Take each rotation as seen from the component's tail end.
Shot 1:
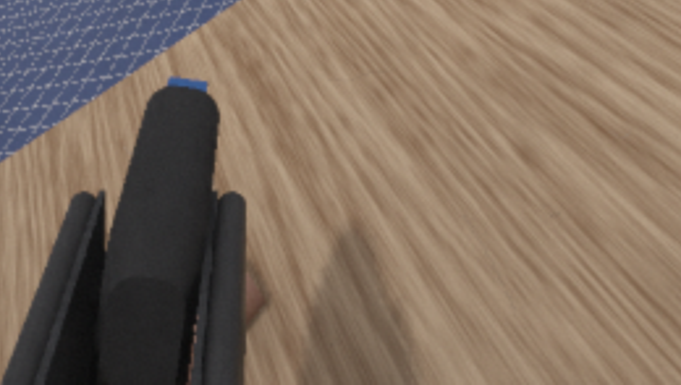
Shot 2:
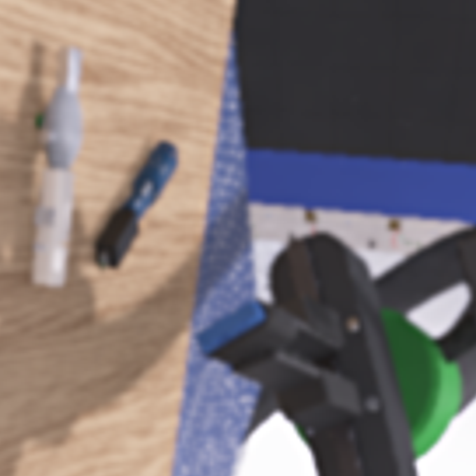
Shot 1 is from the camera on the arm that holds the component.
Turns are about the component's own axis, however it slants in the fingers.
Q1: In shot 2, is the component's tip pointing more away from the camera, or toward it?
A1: toward
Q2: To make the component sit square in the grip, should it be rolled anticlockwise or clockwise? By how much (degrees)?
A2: anticlockwise, 8°
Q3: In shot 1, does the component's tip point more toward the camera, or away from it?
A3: away
